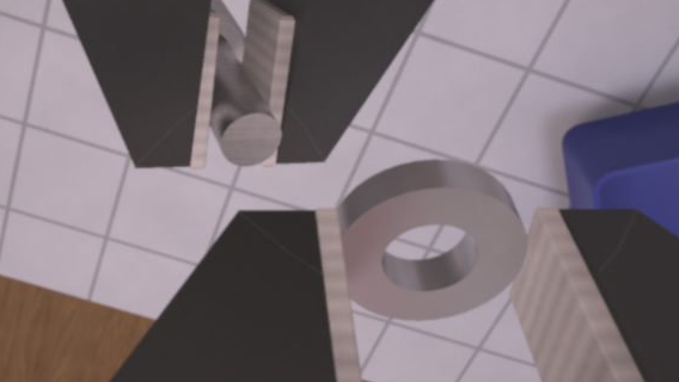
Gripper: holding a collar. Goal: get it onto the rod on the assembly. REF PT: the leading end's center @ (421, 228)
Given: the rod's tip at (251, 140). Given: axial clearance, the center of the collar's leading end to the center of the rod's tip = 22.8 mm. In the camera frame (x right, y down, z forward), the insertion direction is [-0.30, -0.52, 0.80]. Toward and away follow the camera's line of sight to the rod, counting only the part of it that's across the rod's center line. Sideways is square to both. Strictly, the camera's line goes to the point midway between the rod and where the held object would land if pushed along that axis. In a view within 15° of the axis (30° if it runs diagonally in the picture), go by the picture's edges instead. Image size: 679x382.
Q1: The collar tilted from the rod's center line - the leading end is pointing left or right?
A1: right
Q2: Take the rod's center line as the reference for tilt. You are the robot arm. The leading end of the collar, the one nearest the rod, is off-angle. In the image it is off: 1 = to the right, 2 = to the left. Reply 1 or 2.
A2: 1
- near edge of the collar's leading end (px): (388, 166)
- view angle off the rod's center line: 38°
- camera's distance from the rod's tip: 9.2 cm
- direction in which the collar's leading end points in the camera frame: [0.00, -0.59, 0.81]
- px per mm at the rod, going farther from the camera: 6.2
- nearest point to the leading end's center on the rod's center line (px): (317, 262)
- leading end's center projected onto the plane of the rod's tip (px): (336, 115)
